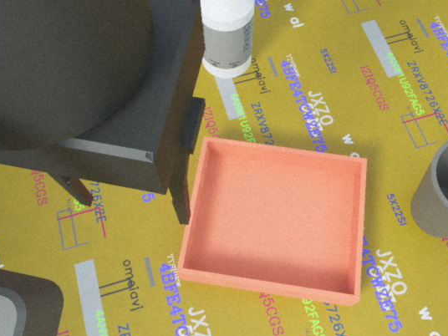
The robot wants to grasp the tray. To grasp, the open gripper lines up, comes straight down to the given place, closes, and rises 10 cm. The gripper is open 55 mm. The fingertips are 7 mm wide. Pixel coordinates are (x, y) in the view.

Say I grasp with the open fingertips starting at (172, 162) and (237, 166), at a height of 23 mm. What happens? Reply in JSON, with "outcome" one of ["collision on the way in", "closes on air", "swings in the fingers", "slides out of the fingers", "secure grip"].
{"outcome": "secure grip"}
